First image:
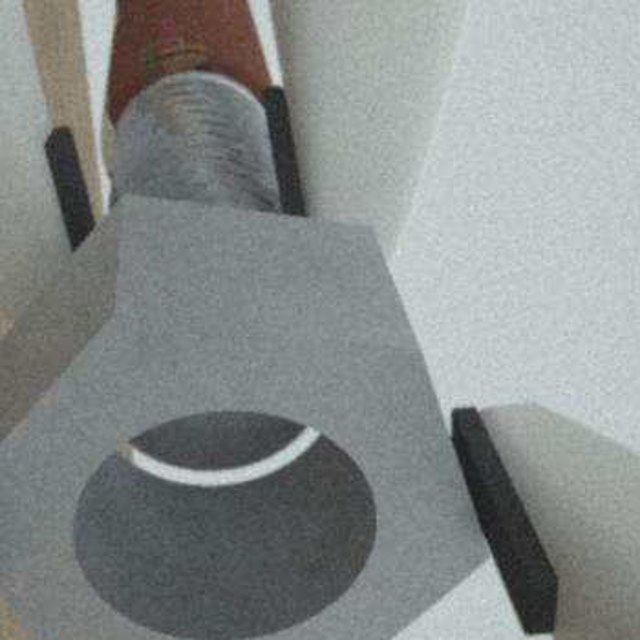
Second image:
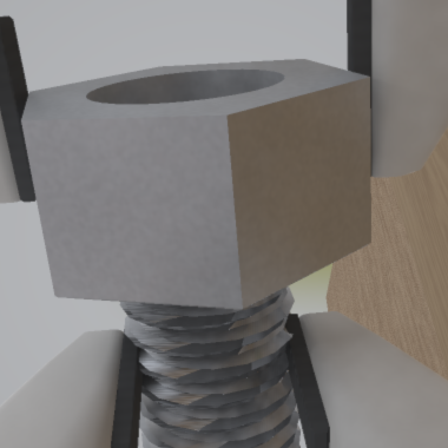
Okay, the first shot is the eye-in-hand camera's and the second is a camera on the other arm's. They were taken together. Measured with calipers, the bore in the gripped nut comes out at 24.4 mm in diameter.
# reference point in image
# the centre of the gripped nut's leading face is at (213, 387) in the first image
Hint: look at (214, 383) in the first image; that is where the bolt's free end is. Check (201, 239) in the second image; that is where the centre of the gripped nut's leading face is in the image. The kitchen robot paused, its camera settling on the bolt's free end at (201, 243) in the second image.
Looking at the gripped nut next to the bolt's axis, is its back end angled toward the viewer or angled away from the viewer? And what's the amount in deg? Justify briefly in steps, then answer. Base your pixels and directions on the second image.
Leading end at (201, 239)
20 mm back along its center line: (185, 88)
If it were straight, that would be at (185, 88)
The difference has a component of 0.0 px toward the viewer
At about 1.21 px/mm, that's 0.0 / 1.21 = 0.0 mm
Its back end leans asin(0.0 / 20) = 0° that way
Answer: 0 degrees
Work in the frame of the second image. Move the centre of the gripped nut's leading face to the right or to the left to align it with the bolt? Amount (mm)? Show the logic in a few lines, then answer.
Leading end at (201, 239), bolt at (201, 243)
Gap along the axis ≈ 0.7 mm
Pushed straight on, it lands at (201, 243)
Its miss has a component of 0.4 px to the right
Scale that way ≈ 7.48 px/mm
Offset = 0.4 / 7.48 = 0.1 mm
Answer: 0.1 mm left
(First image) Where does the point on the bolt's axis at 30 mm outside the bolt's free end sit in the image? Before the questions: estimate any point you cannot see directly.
(234, 620)
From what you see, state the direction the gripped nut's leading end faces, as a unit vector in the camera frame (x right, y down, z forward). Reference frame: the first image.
[-0.05, -0.50, 0.87]
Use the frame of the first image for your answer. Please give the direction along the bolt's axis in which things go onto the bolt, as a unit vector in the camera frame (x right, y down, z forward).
[-0.05, -0.50, 0.87]
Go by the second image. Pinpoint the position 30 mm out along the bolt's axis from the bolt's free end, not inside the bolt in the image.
(176, 8)
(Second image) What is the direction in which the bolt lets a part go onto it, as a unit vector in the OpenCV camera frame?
[0.09, 0.93, 0.35]
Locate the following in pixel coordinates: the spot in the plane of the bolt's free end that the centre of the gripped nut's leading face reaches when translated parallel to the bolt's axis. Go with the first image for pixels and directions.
(213, 383)
